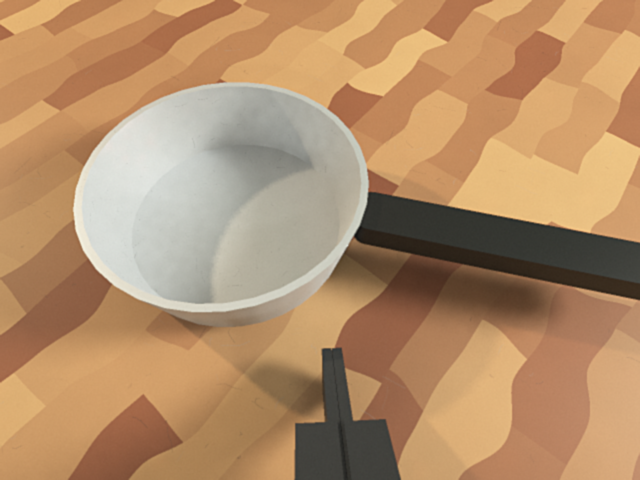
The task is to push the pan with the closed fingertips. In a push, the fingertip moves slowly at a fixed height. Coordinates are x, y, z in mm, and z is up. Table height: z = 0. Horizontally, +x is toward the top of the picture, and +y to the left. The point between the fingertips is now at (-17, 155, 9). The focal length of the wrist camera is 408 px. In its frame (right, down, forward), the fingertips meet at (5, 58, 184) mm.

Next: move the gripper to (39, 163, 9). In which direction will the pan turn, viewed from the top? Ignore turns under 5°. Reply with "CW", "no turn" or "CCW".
CCW
